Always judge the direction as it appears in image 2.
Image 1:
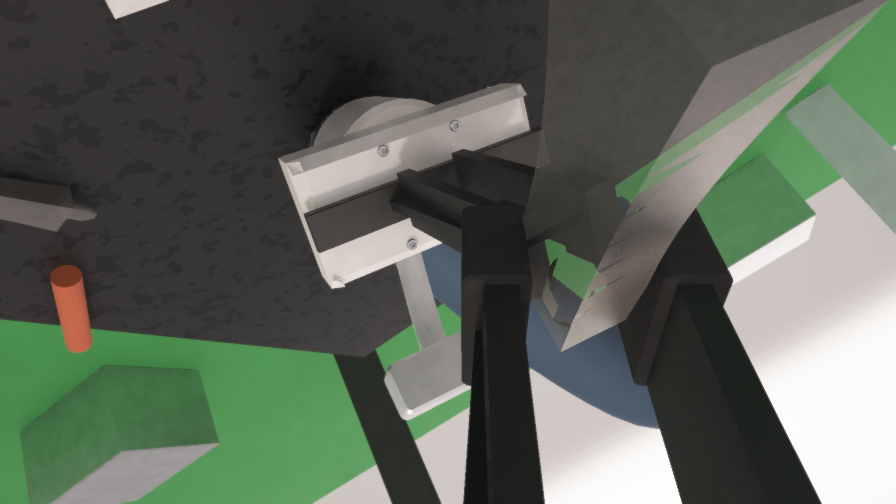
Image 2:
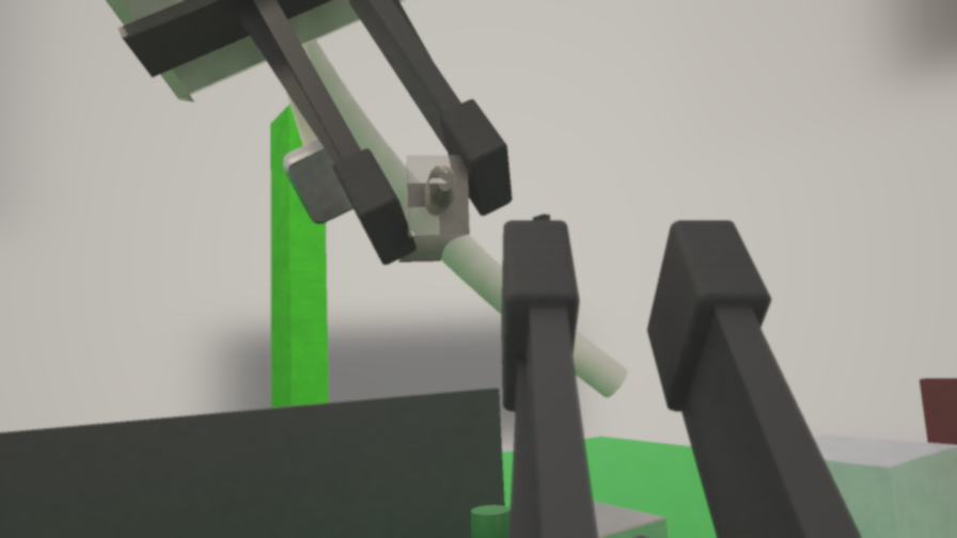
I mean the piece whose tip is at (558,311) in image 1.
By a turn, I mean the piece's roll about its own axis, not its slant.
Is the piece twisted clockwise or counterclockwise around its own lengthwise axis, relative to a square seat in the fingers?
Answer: Clockwise

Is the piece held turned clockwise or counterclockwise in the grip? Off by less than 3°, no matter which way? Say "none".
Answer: Clockwise

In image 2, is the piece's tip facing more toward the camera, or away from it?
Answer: Toward
